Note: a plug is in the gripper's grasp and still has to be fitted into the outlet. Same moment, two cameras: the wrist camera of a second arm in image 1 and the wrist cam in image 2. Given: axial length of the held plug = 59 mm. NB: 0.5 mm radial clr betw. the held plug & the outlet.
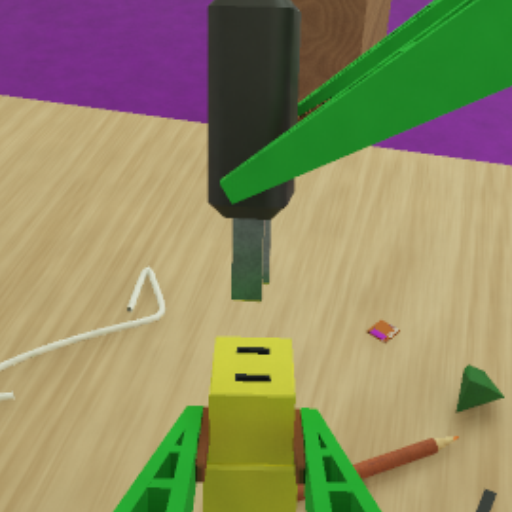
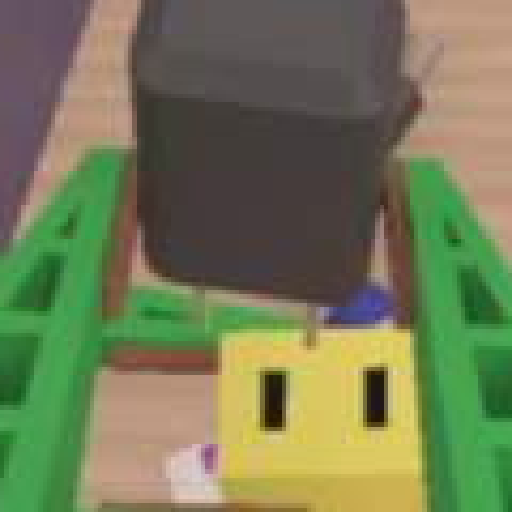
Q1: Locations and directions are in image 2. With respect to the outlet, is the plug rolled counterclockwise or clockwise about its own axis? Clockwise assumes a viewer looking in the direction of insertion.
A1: clockwise

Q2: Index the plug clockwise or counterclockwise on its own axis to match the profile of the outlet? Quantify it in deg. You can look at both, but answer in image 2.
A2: 7° counterclockwise

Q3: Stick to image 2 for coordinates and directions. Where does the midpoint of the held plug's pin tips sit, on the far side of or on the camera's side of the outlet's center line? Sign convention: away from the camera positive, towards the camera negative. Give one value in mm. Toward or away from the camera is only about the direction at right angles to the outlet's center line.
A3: +2.1

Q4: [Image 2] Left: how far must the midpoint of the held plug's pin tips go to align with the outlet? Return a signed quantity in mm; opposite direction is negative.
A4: -5.2

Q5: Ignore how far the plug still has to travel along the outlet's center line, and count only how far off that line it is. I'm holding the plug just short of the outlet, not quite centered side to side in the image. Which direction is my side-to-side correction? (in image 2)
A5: Rightward.

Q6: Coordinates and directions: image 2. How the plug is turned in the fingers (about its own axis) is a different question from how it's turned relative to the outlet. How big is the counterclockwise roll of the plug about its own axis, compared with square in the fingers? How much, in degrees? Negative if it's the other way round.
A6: -7
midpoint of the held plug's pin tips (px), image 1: [251, 292]
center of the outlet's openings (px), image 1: [253, 363]
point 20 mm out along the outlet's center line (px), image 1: [255, 286]
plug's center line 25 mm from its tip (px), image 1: [253, 174]
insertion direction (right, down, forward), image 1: [-0.03, 0.88, 0.47]
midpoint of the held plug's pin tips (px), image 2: [258, 317]
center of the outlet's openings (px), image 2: [324, 398]
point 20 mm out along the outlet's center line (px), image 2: [308, 326]
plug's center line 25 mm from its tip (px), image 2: [263, 208]
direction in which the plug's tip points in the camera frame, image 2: [-0.05, 0.61, 0.79]
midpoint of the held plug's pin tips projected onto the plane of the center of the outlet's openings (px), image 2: [279, 393]
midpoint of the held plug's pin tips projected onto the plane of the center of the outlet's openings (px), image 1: [249, 376]
